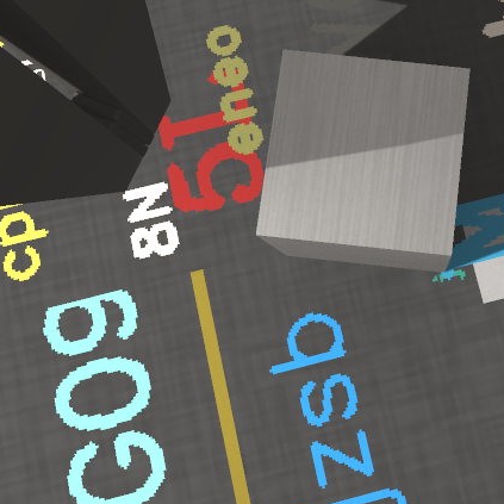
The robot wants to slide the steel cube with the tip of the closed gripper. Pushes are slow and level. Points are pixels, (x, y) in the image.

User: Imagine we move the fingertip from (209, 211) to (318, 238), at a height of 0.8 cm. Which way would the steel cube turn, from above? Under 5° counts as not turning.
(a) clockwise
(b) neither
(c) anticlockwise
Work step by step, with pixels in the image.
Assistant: In the image, it goes mostly right.
The center of mass is at (370, 170). Projected to the push's height, it's at (373, 180).
The push's line passes below the center of mass.
Pushing right, below the center of mass, turns it counterclockwise.
Answer: c
